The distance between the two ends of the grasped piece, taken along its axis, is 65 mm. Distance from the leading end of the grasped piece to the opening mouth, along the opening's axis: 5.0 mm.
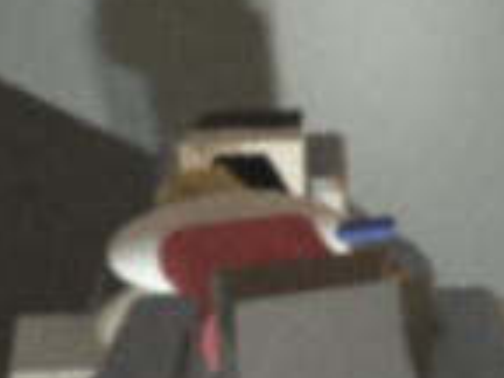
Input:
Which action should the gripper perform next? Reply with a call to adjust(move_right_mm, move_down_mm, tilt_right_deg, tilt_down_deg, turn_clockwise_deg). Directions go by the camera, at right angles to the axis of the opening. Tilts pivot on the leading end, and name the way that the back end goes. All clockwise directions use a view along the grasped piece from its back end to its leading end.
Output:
adjust(6.2, -0.3, -17, -3, 1)
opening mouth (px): [243, 196]
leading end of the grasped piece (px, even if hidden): [200, 204]
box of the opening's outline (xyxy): [195, 152, 291, 240]
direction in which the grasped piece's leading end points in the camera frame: [-0.34, -0.28, 0.90]
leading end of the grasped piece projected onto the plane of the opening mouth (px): [203, 198]
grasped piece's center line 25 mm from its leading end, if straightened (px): [182, 242]
